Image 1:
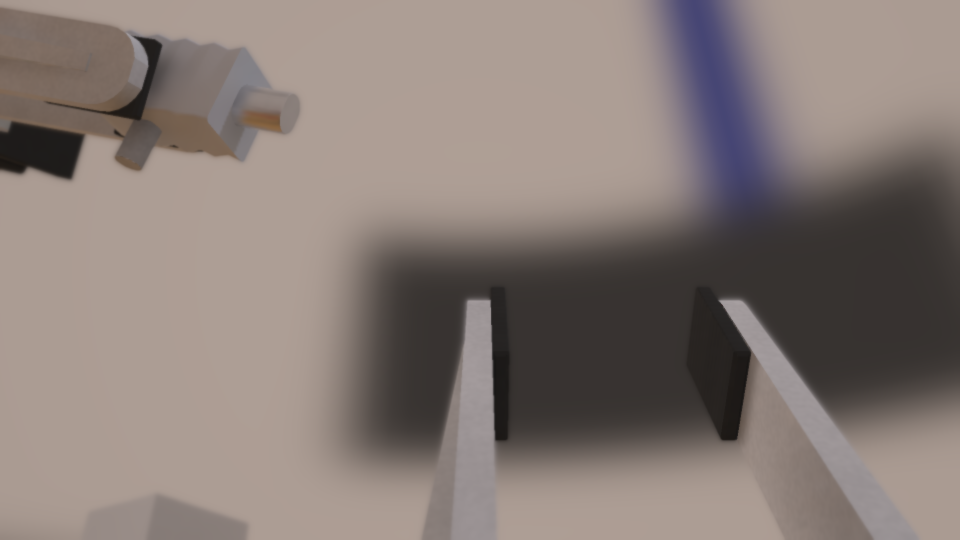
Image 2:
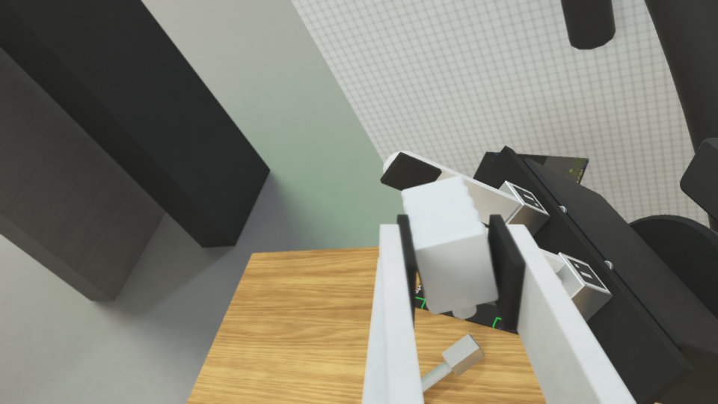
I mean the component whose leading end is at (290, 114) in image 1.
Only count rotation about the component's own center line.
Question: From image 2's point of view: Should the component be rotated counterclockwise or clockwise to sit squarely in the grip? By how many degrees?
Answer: clockwise, 16 degrees
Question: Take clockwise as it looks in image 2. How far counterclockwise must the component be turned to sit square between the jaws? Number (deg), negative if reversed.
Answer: -16
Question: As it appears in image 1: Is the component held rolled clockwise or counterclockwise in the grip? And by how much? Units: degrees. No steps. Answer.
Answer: clockwise, 16 degrees
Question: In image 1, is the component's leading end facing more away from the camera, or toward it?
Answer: toward
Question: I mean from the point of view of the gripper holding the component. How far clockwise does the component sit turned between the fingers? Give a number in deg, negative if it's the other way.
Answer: -16
